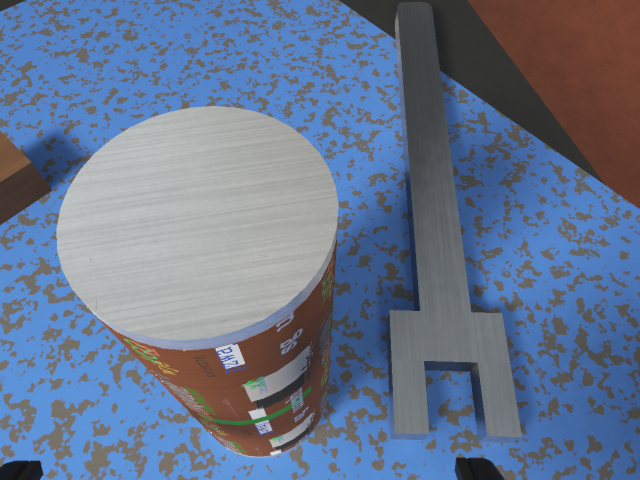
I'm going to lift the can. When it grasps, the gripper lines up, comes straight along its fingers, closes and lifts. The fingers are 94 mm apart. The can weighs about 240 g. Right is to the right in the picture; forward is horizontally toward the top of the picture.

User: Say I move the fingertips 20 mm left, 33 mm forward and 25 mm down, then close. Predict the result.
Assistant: It's held firmly, and lifts cleanly.
